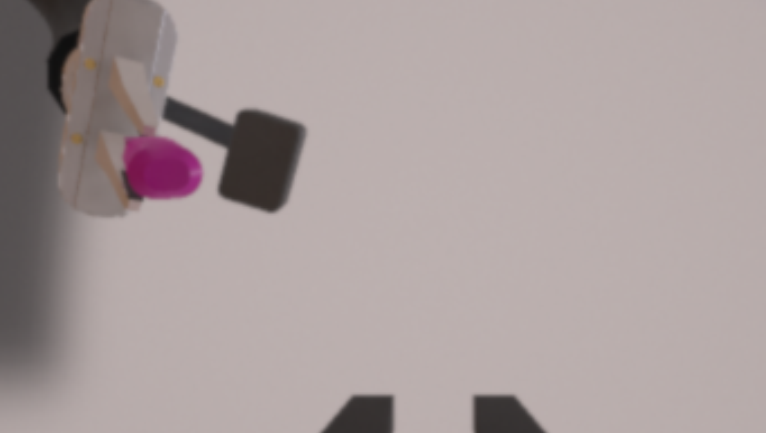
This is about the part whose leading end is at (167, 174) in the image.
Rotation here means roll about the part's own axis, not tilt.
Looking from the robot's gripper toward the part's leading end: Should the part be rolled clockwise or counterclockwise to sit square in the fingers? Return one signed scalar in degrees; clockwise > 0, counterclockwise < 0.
-15.2
